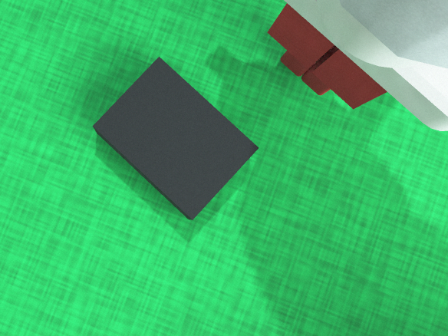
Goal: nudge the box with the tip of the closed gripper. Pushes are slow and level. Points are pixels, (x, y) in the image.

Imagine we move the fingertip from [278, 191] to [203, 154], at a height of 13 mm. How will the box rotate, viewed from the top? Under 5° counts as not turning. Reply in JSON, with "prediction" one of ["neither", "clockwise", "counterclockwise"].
{"prediction": "neither"}
